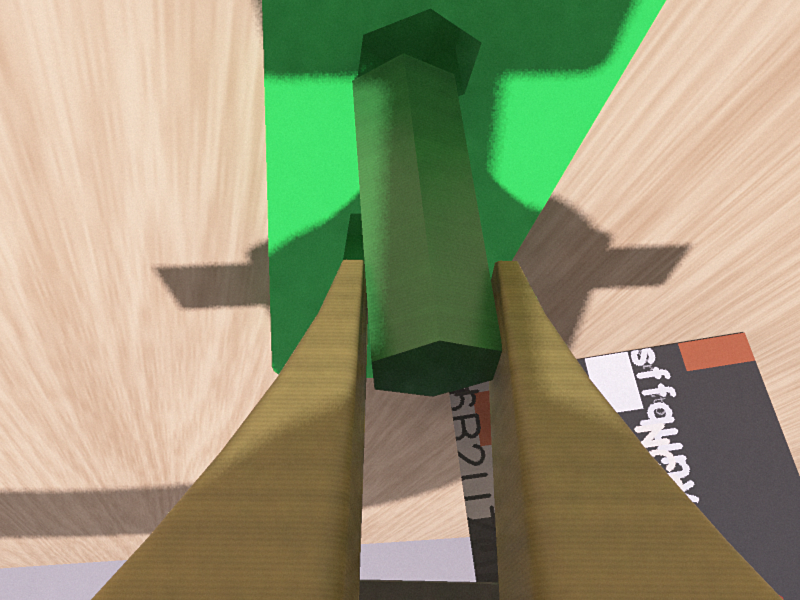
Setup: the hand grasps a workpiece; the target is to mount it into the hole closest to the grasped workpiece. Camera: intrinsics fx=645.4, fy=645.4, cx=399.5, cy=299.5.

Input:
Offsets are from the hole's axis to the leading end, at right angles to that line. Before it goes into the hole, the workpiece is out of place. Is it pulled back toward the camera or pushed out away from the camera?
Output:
Pushed out
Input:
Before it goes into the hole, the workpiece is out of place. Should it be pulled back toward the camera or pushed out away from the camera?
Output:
Pulled back
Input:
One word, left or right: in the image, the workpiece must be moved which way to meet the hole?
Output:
right
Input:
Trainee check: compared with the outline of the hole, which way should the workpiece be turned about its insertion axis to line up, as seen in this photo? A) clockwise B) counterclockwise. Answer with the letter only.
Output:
A
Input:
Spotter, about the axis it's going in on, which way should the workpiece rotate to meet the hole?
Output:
Clockwise
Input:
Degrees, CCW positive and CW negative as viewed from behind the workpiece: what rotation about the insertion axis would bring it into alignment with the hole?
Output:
-10°
